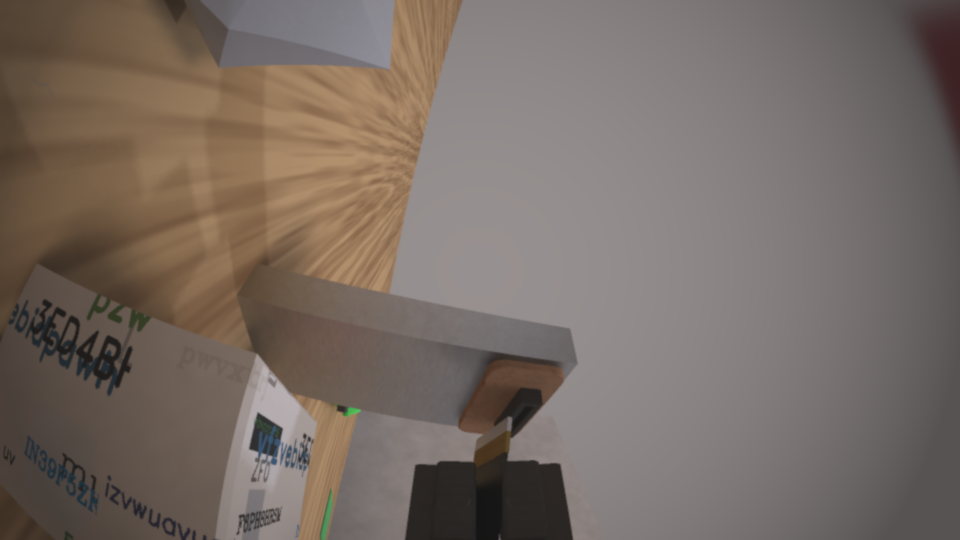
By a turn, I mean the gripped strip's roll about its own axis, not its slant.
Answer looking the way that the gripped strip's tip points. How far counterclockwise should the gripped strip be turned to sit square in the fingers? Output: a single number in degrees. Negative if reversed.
25.6
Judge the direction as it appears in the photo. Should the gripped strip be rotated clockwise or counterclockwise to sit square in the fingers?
counterclockwise
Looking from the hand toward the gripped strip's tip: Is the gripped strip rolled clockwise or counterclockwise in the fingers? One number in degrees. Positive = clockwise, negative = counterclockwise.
25.6
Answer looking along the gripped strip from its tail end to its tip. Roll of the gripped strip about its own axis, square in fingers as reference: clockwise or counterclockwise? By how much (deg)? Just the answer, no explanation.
clockwise, 25.6 deg
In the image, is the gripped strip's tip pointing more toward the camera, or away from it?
away
